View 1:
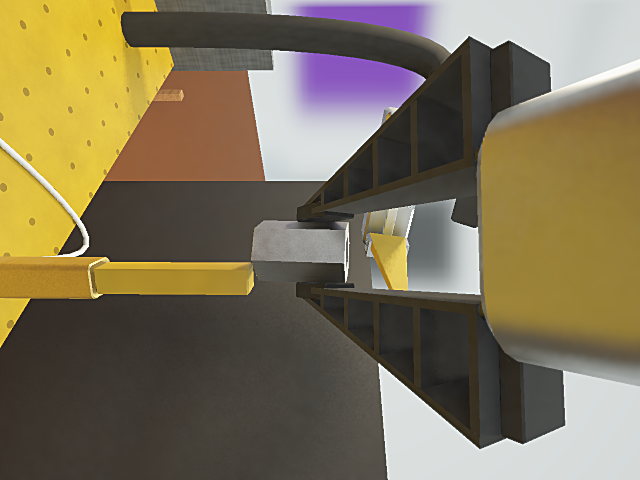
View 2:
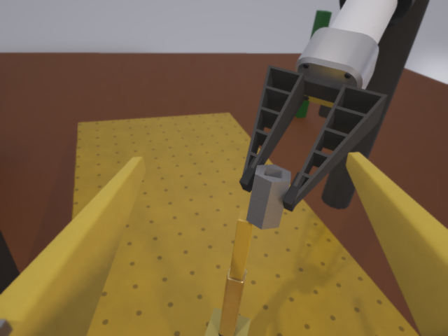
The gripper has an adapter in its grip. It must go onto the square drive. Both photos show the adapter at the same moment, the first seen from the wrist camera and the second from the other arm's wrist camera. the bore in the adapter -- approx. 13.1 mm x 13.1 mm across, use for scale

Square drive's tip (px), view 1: (251, 278)
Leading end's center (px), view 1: (260, 249)
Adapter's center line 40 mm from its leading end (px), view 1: (342, 252)
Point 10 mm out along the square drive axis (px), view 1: (271, 278)
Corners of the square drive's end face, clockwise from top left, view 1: (252, 264), (253, 285), (249, 293), (248, 271)
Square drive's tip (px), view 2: (246, 216)
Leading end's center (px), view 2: (263, 218)
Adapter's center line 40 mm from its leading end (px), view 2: (272, 175)
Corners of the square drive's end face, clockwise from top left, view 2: (241, 210), (254, 213), (251, 222), (238, 218)
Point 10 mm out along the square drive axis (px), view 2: (248, 207)
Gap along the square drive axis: 4.5 mm
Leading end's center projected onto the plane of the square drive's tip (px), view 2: (262, 222)
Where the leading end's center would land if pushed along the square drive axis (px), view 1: (251, 249)
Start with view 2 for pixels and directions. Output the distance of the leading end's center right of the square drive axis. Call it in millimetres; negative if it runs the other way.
13.3
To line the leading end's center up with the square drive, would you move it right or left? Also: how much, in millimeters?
Left, 13.3 mm
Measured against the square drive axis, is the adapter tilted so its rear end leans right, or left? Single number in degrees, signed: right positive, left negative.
1
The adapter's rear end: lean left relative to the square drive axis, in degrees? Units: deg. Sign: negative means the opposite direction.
-1
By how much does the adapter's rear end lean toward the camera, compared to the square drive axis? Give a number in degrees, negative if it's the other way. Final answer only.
-7
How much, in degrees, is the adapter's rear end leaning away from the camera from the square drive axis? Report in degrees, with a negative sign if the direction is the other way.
7
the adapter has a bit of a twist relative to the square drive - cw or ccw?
ccw
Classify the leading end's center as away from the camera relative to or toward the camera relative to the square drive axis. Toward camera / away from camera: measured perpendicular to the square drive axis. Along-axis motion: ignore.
Toward
